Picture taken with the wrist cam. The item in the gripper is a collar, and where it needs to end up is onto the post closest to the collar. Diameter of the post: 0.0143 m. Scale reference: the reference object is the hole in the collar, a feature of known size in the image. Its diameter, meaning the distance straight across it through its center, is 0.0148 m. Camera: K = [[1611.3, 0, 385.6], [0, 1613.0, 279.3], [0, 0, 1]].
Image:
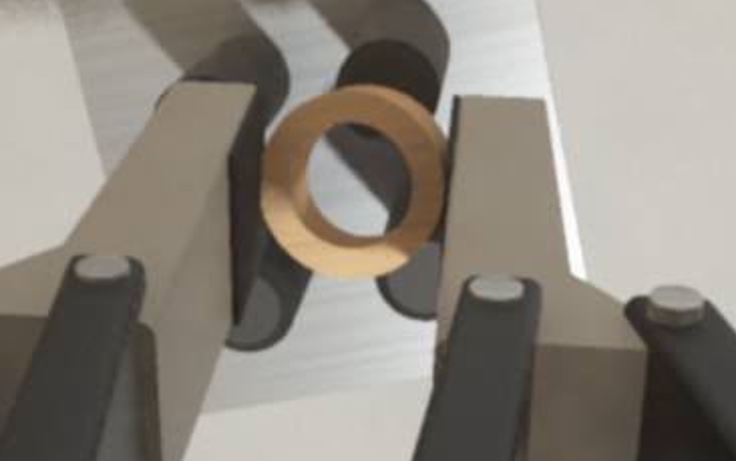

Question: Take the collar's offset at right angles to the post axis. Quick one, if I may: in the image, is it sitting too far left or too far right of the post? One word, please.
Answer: left
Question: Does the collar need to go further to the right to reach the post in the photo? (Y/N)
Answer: Y
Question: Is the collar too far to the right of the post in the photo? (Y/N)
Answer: N
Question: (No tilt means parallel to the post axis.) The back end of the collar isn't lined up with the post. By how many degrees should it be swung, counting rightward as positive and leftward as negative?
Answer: +7°
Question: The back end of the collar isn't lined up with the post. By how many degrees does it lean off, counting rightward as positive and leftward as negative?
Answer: -7°
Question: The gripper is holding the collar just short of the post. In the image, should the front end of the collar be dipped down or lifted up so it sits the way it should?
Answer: up
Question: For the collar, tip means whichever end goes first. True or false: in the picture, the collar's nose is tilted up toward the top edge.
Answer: False
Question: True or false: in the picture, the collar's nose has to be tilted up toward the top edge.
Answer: True
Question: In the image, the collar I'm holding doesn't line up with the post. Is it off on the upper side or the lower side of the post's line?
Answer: lower
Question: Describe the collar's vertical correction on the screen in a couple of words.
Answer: Move it up
